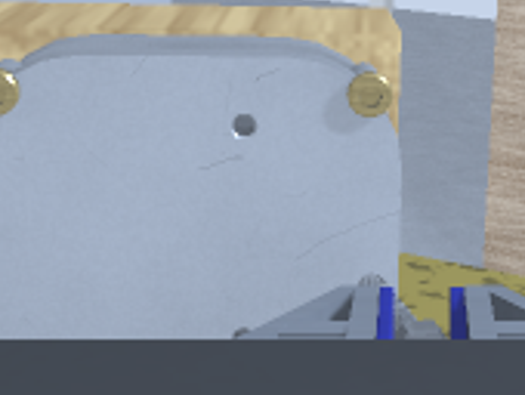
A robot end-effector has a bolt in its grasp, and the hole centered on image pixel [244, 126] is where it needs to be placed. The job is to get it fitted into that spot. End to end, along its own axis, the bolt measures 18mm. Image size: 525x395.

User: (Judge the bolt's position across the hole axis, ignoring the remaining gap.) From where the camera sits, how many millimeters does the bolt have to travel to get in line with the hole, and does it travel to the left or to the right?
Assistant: 12.0 mm, to the left

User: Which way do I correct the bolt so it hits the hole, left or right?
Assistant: left

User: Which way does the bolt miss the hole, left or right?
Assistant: right

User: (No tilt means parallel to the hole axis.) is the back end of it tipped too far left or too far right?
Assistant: right

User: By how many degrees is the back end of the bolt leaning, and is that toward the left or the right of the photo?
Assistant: 9°, toward the right.

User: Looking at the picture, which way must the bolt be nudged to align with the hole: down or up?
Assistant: Down

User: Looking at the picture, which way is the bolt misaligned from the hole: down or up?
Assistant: Up

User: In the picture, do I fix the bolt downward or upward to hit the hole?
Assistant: Fix it downward in the picture.
